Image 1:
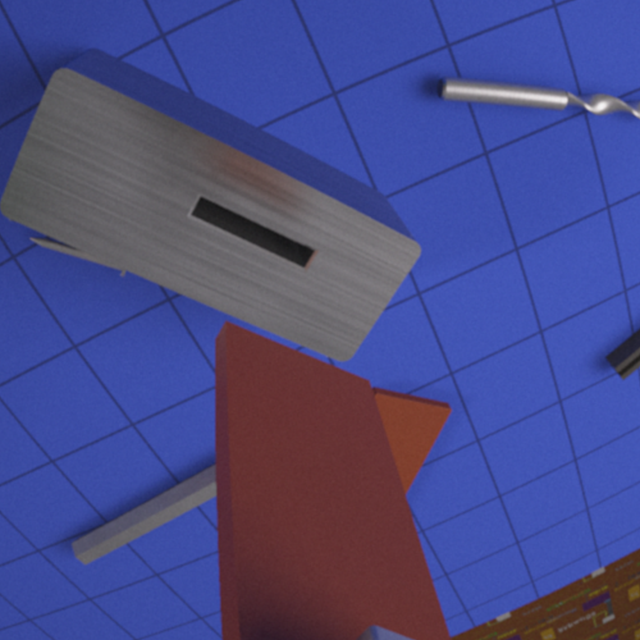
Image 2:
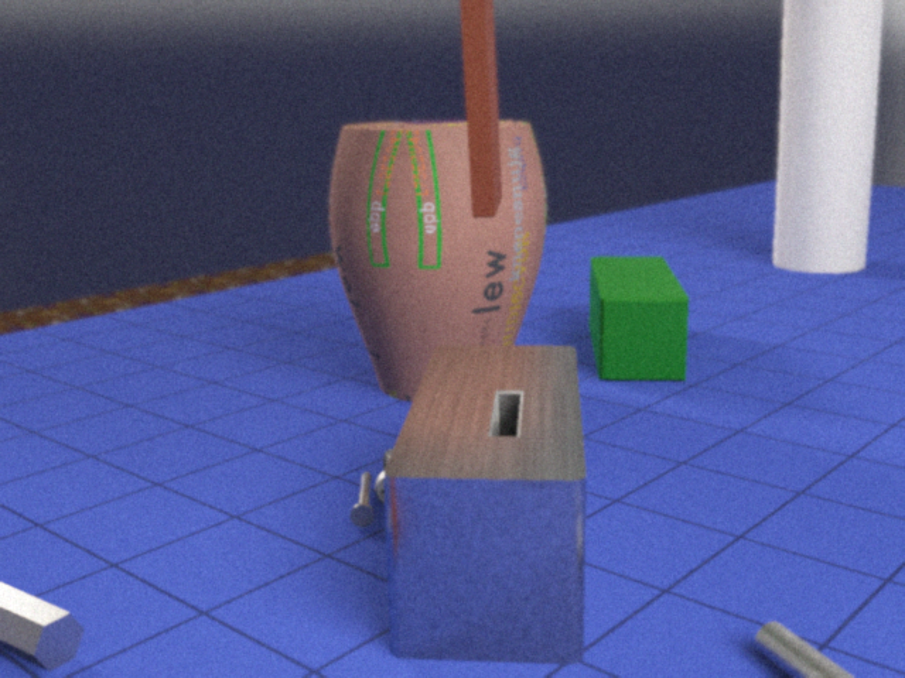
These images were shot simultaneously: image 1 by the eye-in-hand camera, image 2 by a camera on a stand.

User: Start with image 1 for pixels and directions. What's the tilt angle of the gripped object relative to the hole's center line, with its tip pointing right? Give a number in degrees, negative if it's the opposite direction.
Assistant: 1.4

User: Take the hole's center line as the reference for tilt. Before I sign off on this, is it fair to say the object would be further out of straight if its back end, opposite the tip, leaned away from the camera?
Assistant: Yes

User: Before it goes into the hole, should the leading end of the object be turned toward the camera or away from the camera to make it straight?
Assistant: away

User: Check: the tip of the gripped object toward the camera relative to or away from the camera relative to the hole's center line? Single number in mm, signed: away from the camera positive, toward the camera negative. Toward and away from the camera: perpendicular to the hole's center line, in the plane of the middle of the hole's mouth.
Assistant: 7.1

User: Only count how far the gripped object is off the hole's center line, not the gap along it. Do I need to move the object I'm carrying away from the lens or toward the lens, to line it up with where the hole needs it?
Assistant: I need to move it toward the lens.

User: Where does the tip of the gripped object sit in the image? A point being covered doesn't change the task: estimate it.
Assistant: (294, 360)

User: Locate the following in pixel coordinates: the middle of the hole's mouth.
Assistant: (254, 233)

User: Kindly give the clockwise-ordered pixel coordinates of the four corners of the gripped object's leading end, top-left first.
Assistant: (225, 319), (369, 379), (357, 396), (214, 338)

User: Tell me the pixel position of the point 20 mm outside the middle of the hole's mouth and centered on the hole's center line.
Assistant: (259, 268)

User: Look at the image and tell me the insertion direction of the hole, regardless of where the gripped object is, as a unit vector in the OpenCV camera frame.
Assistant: [-0.19, -0.48, 0.85]

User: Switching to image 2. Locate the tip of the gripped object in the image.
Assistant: (488, 207)

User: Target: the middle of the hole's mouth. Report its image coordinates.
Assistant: (507, 412)

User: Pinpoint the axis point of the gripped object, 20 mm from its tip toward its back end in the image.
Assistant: (483, 110)

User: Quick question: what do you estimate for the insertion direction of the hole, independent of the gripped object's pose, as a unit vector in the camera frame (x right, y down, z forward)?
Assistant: [0.02, 0.97, 0.25]

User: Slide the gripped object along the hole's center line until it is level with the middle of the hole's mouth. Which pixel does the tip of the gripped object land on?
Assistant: (490, 422)

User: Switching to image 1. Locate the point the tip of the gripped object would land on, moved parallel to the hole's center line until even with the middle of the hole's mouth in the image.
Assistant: (273, 257)

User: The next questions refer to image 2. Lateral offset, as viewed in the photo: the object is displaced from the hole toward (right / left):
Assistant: Left
